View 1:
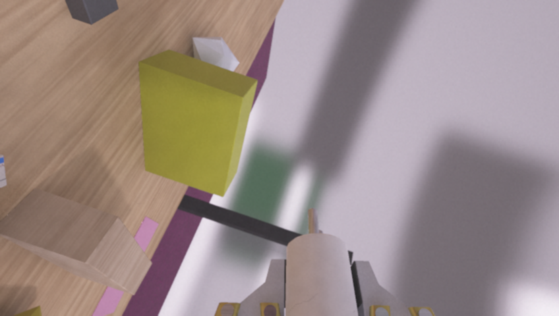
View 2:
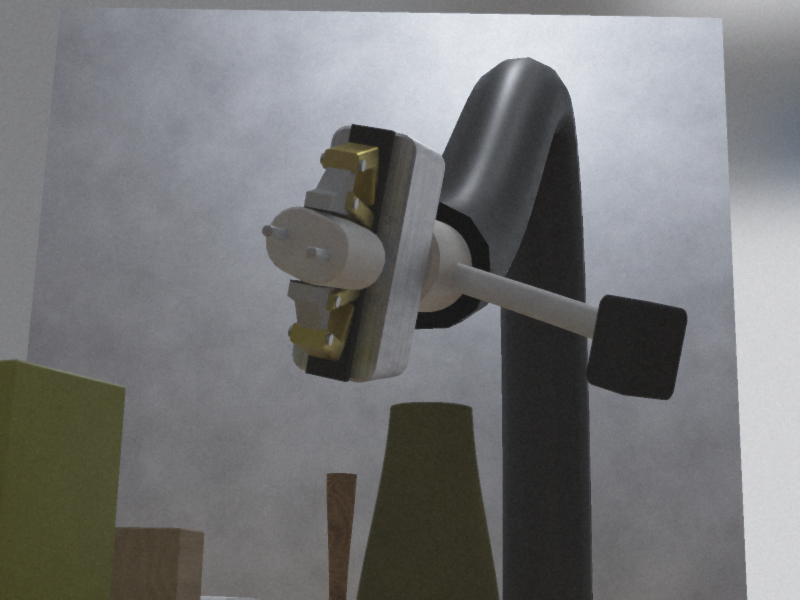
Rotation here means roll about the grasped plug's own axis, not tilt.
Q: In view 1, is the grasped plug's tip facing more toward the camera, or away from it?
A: Away

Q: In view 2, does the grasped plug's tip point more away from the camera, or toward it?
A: Toward

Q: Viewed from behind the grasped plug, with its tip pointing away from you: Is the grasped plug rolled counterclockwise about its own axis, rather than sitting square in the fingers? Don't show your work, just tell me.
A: Yes

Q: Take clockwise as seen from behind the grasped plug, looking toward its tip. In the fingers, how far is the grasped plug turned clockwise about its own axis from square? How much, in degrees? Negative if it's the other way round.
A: -14

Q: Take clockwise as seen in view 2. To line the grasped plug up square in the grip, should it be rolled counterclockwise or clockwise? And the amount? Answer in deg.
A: Counterclockwise, 14°

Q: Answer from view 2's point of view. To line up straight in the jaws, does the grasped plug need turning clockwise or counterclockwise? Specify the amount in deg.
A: Counterclockwise, 14°
